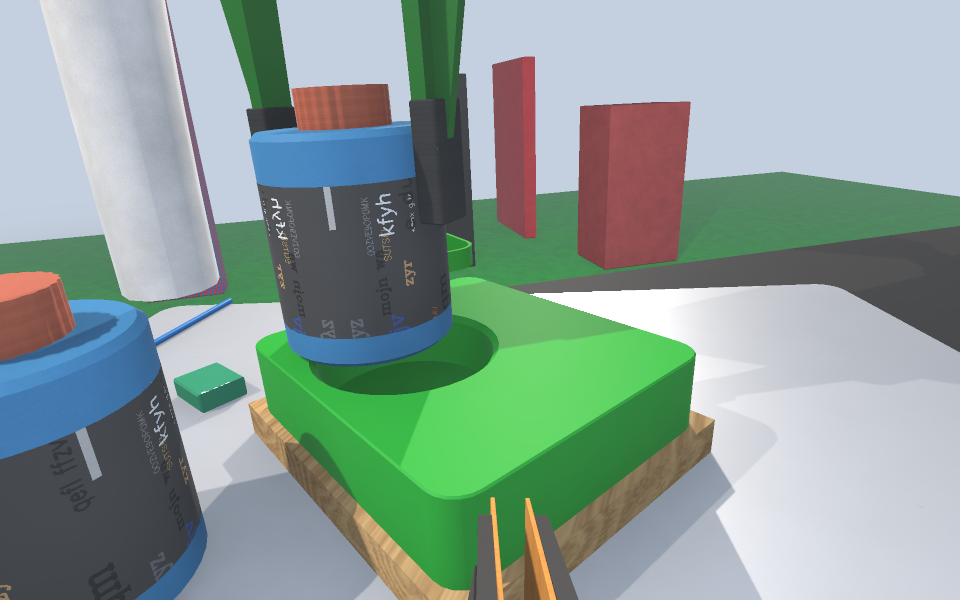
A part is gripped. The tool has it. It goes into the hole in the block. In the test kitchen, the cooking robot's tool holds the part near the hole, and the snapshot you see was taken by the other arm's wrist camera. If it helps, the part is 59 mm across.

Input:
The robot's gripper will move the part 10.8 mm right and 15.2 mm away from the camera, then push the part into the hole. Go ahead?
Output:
Not yet. That move goes the wrong way. Shift the part 10.8 mm right and 15.2 mm towards the camera. Then push it straight in.

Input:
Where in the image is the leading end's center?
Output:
[372, 331]

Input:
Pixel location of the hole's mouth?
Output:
[405, 347]

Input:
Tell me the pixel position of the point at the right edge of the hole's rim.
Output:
[490, 336]

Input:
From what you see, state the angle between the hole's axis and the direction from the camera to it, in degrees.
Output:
65

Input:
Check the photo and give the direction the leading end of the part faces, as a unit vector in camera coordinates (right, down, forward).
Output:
[0.05, 0.93, 0.36]

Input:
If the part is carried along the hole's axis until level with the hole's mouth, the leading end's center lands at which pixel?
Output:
[373, 333]
